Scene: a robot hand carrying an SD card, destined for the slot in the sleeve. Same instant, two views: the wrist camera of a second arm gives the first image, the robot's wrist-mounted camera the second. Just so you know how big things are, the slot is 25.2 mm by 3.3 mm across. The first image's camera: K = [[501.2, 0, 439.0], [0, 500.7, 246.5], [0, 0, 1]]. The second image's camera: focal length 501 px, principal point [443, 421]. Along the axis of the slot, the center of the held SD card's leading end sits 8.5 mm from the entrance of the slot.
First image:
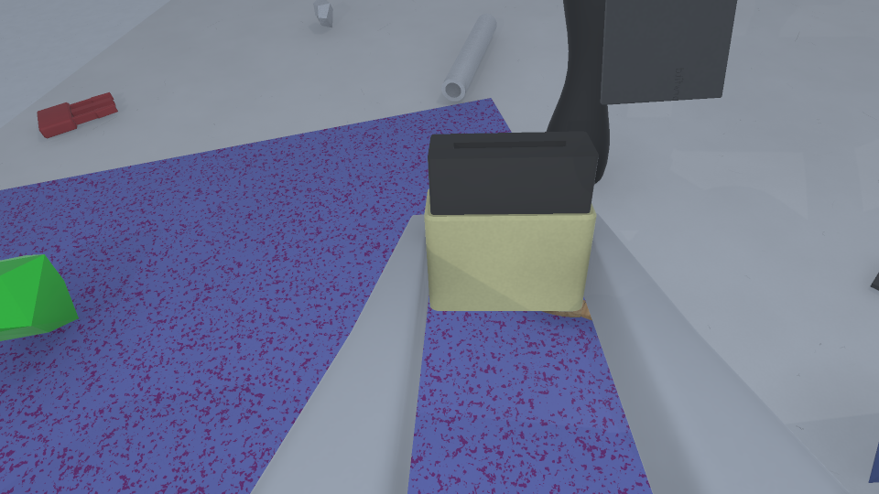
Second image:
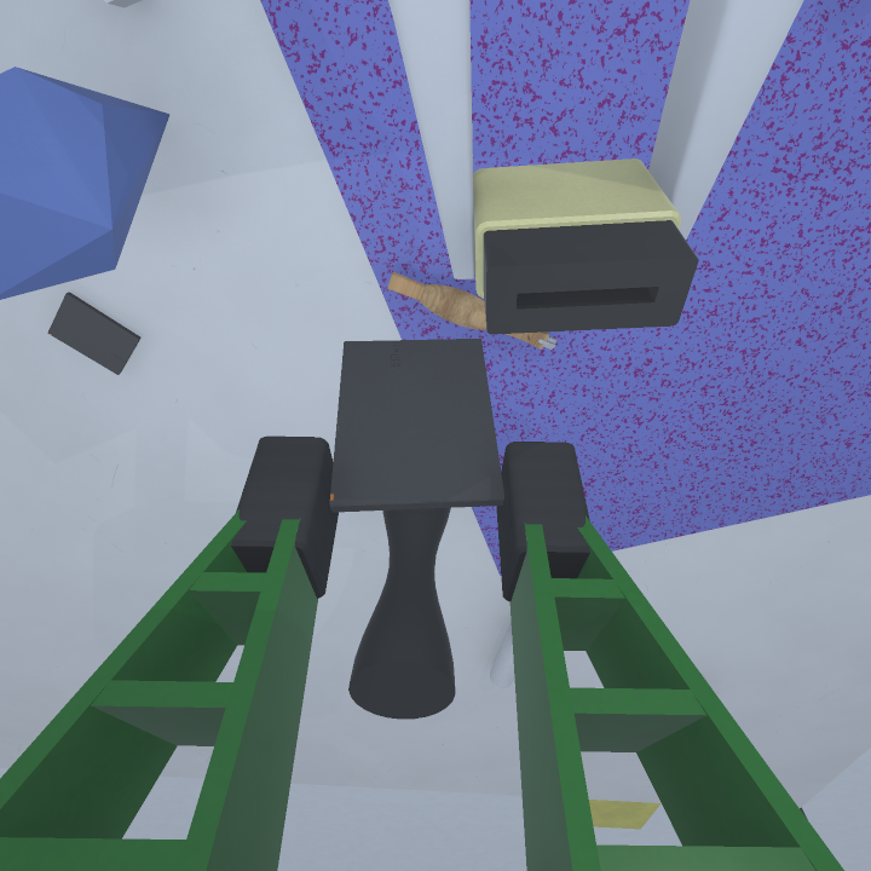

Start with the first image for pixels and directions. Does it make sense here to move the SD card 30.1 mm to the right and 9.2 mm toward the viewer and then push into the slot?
Not yet. That move goes the wrong way. Tilt the SD card's back end 5° to the right and 6° toward the viewer, pivoting on its leading end. Twist it 5° anticlockwise, as seen from its back end. Move the SD card 30.1 mm to the left and 9.2 mm toward the viewer. Then guide it straight in.
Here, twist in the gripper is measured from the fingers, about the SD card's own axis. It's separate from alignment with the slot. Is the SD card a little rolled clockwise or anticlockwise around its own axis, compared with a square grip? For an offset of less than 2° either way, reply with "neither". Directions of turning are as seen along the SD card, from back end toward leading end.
neither
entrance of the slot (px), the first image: [510, 144]
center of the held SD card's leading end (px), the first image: [659, 100]
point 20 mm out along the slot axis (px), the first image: [514, 50]
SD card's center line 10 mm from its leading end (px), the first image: [664, 50]
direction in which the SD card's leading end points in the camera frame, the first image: [0.09, 0.89, 0.45]
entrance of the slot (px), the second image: [586, 298]
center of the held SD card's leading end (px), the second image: [413, 343]
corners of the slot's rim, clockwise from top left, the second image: [517, 293], [659, 286], [654, 302], [516, 309]
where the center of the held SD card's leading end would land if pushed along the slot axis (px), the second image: [415, 315]
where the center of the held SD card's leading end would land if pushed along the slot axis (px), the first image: [651, 138]
